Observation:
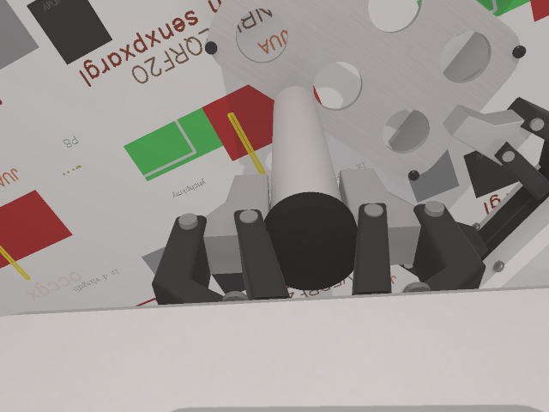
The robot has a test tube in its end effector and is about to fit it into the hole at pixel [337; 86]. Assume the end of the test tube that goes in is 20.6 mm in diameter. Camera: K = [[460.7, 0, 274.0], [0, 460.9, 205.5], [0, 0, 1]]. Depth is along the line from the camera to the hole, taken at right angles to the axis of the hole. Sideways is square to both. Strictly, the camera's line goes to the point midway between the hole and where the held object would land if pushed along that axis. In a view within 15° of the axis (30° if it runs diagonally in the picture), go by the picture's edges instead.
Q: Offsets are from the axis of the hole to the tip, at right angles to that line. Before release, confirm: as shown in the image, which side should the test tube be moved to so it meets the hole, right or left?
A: Right
